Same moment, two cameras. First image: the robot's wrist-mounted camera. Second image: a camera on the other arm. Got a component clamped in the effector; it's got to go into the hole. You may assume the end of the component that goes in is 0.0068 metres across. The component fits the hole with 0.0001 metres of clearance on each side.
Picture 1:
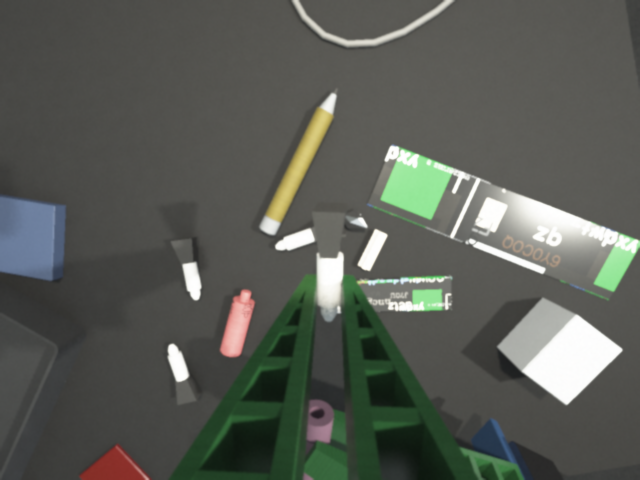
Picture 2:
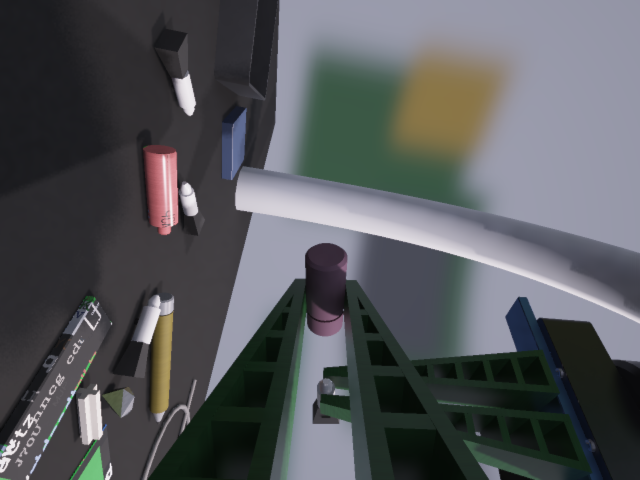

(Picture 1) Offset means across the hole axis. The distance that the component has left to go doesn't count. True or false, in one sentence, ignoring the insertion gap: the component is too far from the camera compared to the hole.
False, it is not too far from the camera.
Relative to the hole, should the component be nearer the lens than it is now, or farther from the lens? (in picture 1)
Farther
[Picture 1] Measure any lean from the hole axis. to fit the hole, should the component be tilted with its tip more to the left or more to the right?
left
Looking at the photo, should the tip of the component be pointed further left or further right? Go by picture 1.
It should be pointed further left.
